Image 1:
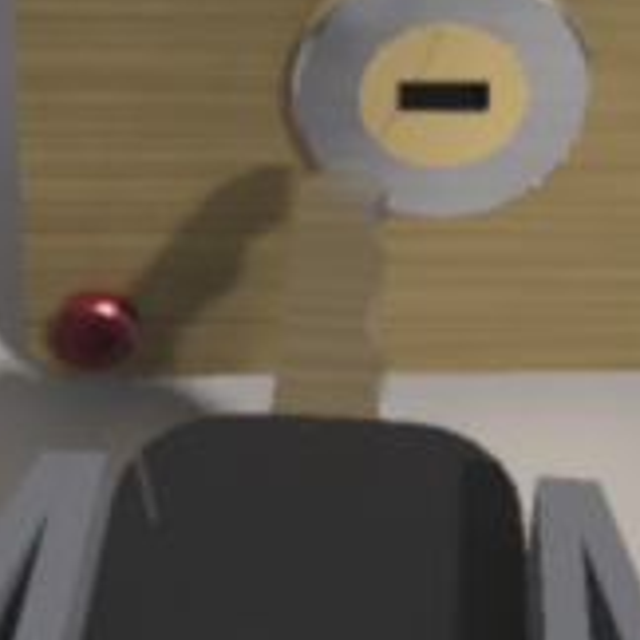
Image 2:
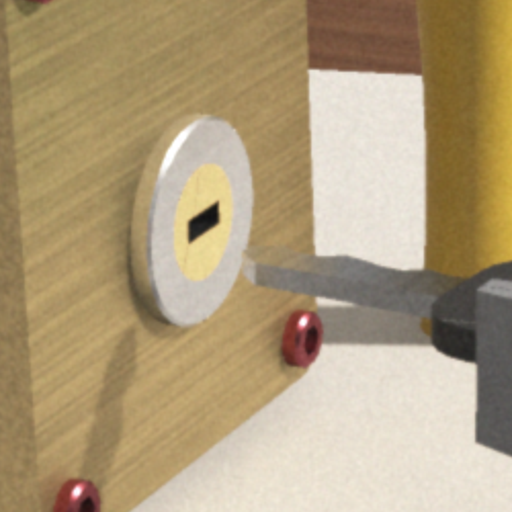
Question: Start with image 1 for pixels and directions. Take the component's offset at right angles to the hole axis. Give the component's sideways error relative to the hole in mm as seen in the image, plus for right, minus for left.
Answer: -7.0 mm

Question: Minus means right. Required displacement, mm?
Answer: -7.0 mm

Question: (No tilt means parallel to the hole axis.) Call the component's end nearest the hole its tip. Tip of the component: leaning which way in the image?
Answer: Right
